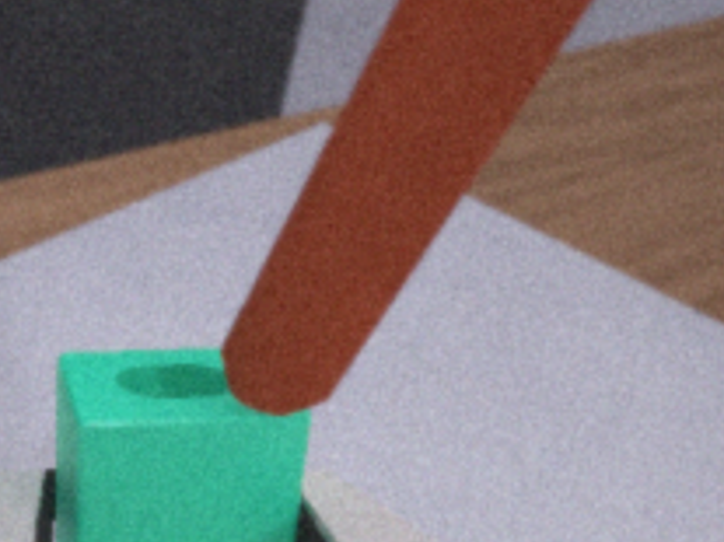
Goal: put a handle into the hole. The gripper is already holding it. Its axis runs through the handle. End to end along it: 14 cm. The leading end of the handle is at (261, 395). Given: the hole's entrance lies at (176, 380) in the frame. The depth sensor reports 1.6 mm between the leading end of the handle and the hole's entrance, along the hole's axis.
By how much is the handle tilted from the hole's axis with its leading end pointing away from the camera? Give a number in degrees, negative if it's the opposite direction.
19
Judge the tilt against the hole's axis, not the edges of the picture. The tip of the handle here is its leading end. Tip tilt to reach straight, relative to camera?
19° toward the camera.
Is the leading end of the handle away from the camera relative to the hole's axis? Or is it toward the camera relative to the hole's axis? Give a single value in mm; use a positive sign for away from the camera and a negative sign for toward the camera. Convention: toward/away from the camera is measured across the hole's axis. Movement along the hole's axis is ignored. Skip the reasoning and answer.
-6
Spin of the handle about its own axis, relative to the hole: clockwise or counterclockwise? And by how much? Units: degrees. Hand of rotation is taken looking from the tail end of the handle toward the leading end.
clockwise, 14 degrees
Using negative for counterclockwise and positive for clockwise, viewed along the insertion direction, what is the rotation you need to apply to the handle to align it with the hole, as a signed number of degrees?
-14°
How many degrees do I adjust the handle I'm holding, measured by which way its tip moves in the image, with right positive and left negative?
18°
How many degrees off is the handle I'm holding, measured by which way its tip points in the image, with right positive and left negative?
-18°
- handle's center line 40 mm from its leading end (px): (470, 38)
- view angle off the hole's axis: 68 degrees
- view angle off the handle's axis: 52 degrees
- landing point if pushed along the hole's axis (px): (260, 408)
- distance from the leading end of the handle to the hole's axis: 12 mm
